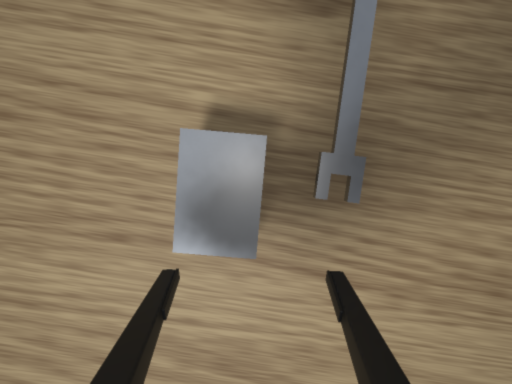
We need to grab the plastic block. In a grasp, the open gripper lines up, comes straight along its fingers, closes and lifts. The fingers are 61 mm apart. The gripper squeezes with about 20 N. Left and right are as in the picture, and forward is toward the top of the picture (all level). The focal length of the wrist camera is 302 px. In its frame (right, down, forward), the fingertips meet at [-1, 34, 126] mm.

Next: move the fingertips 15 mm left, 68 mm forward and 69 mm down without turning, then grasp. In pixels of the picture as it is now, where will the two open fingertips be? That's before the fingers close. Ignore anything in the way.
[179, 126] and [277, 127]

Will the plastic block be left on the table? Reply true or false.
false

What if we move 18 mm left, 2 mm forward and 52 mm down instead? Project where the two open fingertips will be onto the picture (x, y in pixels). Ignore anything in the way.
[170, 238] and [274, 240]

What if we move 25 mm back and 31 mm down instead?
[195, 297] and [310, 298]
